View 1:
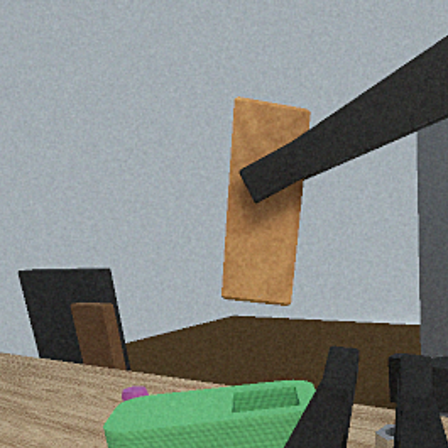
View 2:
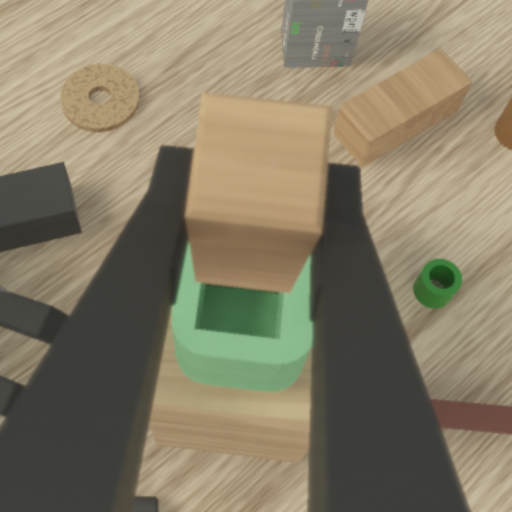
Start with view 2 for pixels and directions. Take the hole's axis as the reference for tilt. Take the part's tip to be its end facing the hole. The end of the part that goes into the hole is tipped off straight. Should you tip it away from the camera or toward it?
toward
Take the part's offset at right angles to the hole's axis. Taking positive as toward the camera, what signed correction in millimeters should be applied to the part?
-0.9 mm
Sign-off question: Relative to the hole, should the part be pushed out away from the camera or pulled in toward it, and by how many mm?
Out away from the camera, 0.9 mm
